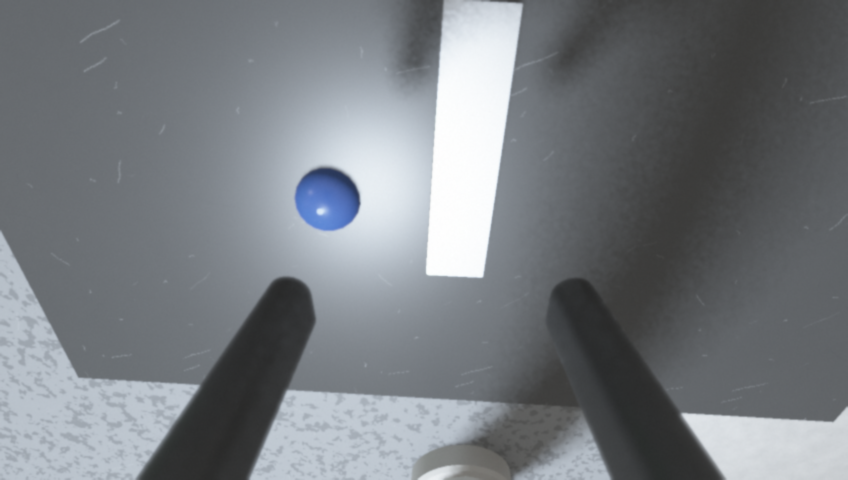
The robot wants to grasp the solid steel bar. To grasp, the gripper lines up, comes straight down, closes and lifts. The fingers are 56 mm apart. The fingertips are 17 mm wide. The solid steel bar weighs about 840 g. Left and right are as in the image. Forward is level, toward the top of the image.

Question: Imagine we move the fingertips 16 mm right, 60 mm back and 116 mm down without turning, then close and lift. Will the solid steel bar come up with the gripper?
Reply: No.

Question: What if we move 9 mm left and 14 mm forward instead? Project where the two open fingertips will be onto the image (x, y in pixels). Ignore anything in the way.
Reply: (264, 255) and (513, 256)

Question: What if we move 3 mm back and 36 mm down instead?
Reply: (346, 243) and (514, 243)

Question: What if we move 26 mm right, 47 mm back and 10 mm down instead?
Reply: (423, 400) and (596, 402)

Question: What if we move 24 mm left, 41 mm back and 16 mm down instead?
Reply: (272, 374) and (439, 376)

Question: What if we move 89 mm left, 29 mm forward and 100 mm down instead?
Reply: (173, 113) and (296, 113)

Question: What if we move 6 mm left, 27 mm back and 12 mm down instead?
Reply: (317, 349) and (500, 351)

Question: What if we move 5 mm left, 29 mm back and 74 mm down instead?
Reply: (358, 256) and (479, 256)
